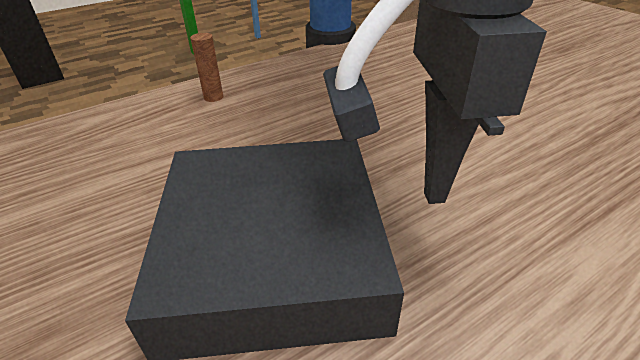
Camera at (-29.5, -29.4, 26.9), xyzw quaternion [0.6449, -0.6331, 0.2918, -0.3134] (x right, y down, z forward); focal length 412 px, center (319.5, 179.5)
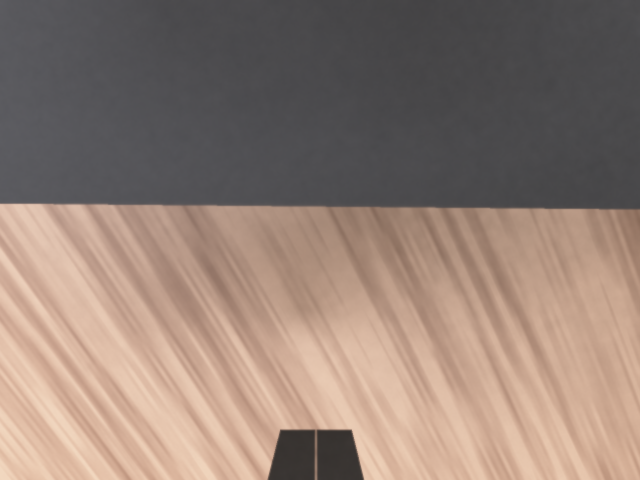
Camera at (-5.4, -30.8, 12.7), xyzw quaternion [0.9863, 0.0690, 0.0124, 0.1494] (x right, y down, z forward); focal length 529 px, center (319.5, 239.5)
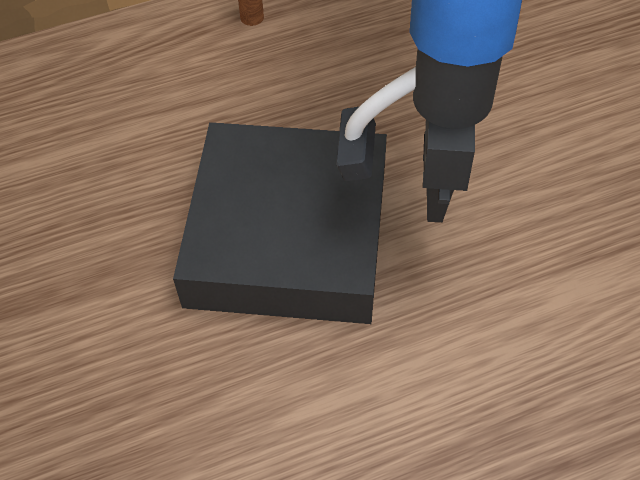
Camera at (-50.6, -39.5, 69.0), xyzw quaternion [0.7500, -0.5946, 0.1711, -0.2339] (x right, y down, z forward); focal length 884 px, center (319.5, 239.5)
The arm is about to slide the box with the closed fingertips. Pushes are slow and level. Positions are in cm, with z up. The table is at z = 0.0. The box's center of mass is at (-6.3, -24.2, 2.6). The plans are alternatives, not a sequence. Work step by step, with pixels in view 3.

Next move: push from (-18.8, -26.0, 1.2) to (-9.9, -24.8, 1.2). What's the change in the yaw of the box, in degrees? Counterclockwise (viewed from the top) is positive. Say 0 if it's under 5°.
Center of mass: (287, 219)
Path: (270, 348) to (283, 260)
Looking along the push, its line passes 0.1 cm right of the center of mass.
That leaves almost no lever to turn it.
Answer: 0

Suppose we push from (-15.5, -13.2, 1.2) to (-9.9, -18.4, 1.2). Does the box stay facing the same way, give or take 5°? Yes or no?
Center of mass: (287, 219)
Path: (143, 288) to (217, 247)
Looking along the push, its line passes 1.8 cm left of the center of mass.
The fingertip meets that side 40° from head-on, so it slides along it, and the force ends up near the center of mass.
Answer: Yes

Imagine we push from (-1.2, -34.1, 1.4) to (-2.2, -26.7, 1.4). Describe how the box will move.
Center of mass: (287, 219)
Path: (402, 201) to (323, 195)
Looking along the push, its line passes 3.8 cm right of the center of mass.
Pushing on the right turns it counterclockwise.
Answer: It slides, and turns counterclockwise by about 15° (seen from above).

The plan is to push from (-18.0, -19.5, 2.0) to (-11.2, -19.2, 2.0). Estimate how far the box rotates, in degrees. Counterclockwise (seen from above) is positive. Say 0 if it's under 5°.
Center of mass: (287, 219)
Path: (199, 322) to (220, 256)
Looking along the push, its line passes 5.2 cm left of the center of mass.
Pushing on the left turns it clockwise.
Answer: -13

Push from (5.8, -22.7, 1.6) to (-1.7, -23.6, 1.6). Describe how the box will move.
Center of mass: (287, 219)
Path: (303, 125) to (293, 185)
The line of the push goes through the center of mass.
That leaves almost no lever to turn it.
Answer: It slides along with almost no turn.
